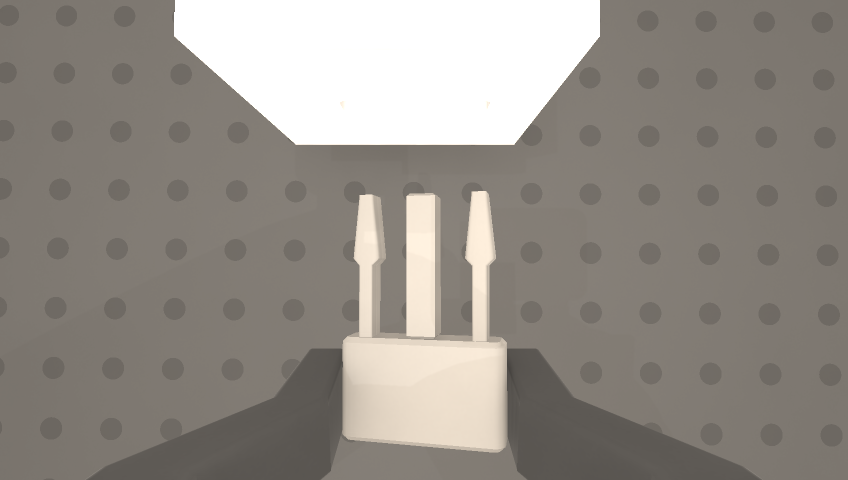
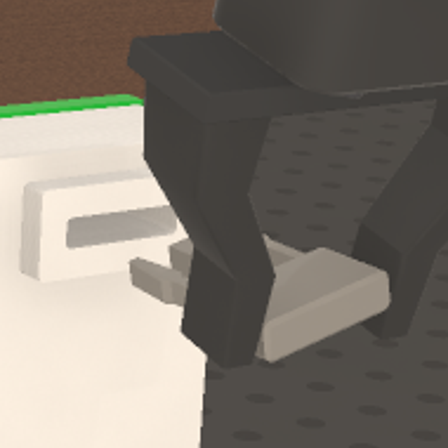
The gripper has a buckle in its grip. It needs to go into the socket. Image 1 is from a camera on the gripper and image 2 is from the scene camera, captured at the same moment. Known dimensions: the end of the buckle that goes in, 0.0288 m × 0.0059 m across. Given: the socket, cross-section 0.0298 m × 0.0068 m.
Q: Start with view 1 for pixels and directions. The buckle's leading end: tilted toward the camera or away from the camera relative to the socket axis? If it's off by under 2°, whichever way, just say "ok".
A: ok
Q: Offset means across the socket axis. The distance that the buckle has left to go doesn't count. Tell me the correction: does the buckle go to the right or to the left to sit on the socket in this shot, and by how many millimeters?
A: To the left, 2 millimeters
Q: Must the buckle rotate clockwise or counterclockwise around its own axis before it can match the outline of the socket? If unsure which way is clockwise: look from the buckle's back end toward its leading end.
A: clockwise
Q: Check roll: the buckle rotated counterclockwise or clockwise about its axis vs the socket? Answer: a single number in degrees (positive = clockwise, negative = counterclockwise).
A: -13
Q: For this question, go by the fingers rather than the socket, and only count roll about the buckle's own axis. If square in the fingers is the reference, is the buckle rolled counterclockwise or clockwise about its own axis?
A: counterclockwise
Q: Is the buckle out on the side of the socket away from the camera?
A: Yes
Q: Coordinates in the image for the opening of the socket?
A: [415, 106]
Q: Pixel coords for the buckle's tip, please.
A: [424, 194]
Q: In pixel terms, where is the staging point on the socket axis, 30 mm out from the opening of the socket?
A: [414, 254]
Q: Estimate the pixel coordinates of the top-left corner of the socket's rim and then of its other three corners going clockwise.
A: [338, 100], [490, 100], [486, 111], [344, 111]
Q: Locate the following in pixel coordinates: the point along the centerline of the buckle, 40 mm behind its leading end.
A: [424, 393]
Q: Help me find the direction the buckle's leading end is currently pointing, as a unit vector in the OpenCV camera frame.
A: [0.00, -1.00, 0.04]
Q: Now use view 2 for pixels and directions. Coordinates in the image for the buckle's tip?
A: [179, 253]
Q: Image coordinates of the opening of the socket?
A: [122, 226]
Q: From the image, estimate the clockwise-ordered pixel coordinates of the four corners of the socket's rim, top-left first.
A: [67, 218], [178, 203], [176, 233], [65, 249]
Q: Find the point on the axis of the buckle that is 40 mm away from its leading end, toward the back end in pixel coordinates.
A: [300, 304]
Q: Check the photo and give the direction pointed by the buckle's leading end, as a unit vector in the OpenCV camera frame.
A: [-0.61, -0.32, 0.72]
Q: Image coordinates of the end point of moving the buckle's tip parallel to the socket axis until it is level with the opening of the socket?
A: [129, 232]
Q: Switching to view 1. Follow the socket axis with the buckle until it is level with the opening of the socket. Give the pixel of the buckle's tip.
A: [424, 108]
